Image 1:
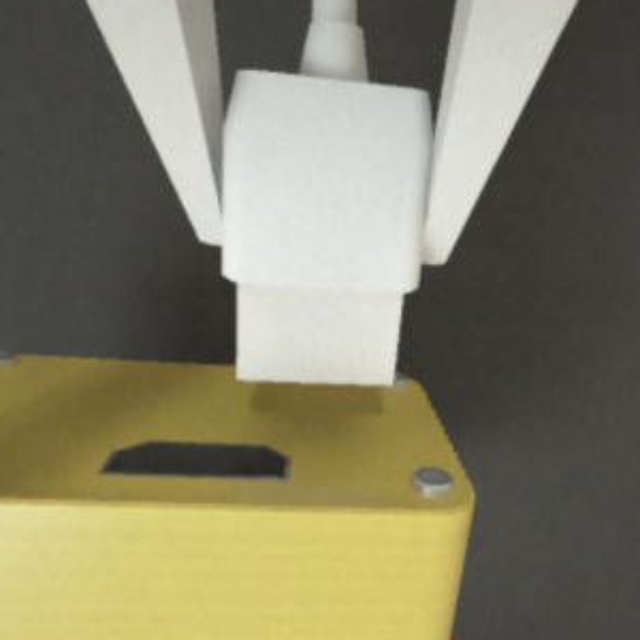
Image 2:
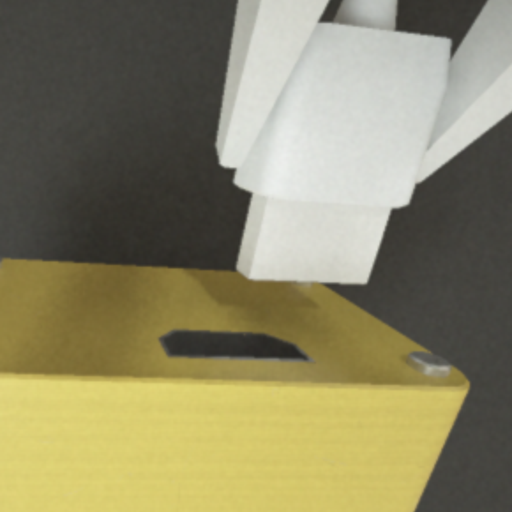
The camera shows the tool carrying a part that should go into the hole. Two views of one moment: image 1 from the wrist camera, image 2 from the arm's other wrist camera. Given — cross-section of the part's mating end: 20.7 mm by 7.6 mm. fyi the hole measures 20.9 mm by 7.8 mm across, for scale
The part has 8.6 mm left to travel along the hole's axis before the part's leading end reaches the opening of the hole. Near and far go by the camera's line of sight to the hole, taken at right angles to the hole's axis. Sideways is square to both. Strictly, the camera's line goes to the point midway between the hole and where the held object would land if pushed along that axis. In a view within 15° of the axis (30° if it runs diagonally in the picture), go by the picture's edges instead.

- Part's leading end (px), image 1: (314, 373)
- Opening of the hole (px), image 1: (201, 459)
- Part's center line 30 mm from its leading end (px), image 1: (329, 141)
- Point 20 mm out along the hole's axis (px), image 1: (200, 303)
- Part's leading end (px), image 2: (295, 274)
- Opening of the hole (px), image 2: (230, 344)
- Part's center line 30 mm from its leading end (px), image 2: (347, 81)
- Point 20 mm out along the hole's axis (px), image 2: (260, 215)
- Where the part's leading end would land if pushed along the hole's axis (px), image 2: (282, 320)
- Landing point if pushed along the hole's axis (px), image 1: (311, 429)

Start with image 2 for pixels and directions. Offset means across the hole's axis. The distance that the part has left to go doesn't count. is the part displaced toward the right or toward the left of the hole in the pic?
toward the right

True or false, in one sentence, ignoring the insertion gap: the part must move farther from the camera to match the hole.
False, it must not move farther from the camera.

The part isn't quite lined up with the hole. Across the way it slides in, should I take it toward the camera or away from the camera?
toward
